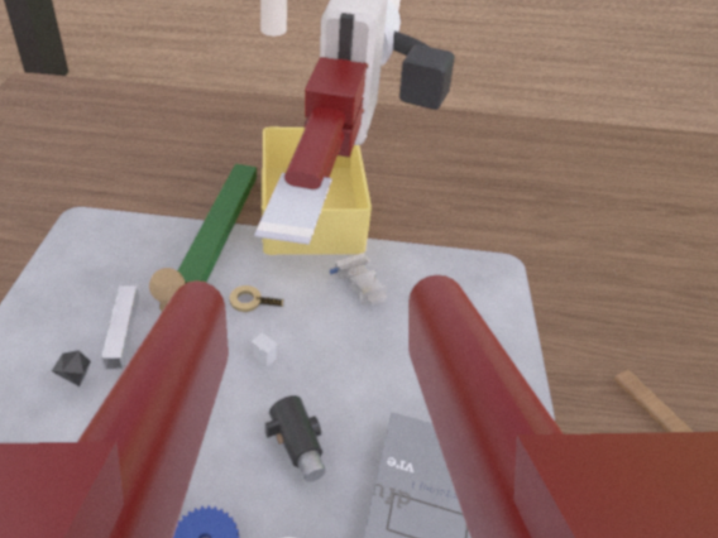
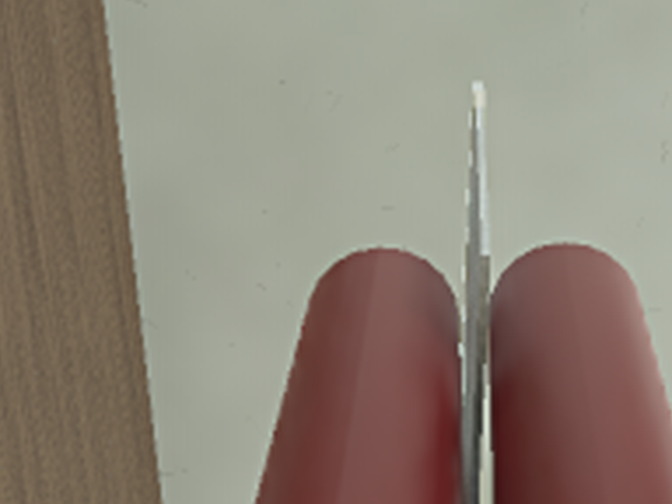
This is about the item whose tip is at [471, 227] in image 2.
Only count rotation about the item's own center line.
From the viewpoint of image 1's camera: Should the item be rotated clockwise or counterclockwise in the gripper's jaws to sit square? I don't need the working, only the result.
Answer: clockwise
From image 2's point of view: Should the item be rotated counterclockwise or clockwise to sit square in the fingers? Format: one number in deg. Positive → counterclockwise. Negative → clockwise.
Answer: 4
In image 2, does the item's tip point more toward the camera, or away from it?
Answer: away
